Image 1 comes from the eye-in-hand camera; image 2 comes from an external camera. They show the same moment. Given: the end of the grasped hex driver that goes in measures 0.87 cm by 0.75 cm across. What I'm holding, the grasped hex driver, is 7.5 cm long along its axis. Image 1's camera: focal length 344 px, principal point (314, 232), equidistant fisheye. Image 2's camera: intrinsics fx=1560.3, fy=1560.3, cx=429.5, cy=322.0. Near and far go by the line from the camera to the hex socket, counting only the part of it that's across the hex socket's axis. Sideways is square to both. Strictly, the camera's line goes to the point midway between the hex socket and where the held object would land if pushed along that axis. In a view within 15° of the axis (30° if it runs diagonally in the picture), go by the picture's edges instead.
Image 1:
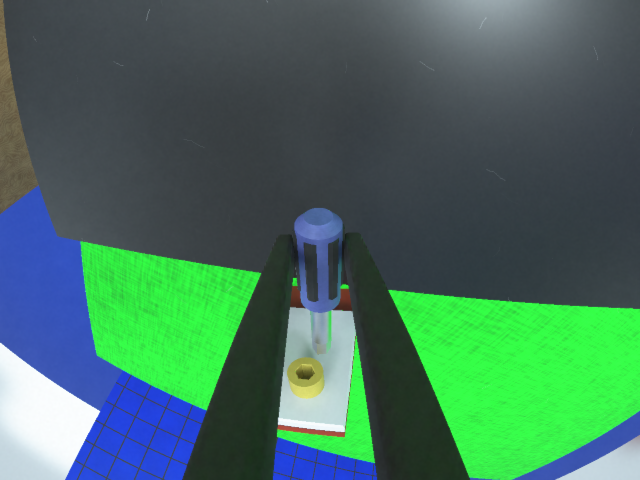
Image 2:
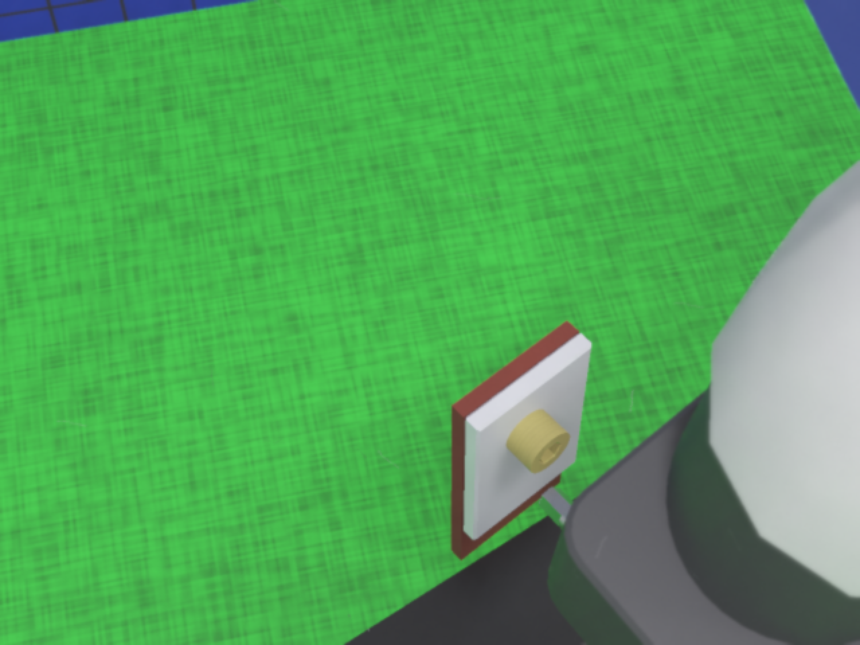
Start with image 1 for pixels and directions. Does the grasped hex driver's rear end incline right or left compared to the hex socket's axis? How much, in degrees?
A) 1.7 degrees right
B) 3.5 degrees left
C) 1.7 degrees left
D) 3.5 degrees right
A
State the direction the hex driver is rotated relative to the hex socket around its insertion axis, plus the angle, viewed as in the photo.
counterclockwise, 9.3°
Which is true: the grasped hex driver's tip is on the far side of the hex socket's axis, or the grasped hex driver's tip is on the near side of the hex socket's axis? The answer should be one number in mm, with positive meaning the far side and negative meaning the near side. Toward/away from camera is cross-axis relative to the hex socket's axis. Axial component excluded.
7.6
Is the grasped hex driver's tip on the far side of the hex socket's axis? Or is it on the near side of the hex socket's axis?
Far side
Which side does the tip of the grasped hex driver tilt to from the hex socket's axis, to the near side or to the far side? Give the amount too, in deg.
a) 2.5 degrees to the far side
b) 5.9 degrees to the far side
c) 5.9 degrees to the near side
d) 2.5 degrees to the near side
b
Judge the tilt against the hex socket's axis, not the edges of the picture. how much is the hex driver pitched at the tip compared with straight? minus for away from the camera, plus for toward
-5.9°
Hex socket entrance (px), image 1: (305, 371)
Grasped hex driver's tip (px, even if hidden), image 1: (321, 347)
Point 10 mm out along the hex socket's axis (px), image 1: (303, 359)
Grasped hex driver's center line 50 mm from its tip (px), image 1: (319, 273)
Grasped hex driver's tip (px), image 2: (547, 495)
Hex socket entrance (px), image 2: (550, 453)
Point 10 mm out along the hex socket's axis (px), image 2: (572, 474)
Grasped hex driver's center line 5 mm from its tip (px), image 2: (558, 505)
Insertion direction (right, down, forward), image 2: [-0.65, -0.63, 0.43]
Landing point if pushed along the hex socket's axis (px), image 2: (533, 480)
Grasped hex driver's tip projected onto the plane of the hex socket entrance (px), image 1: (322, 356)
